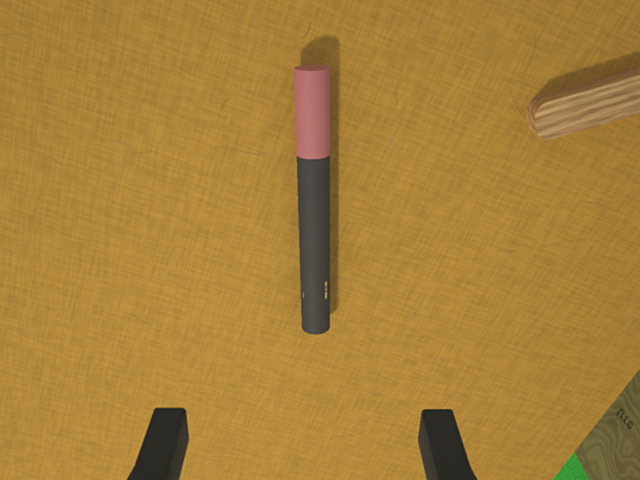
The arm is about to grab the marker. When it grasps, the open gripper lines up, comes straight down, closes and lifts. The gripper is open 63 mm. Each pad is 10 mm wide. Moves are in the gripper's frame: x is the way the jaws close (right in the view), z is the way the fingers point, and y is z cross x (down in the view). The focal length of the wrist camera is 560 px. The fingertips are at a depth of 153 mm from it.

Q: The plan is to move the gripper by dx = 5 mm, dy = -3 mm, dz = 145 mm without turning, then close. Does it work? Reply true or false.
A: true
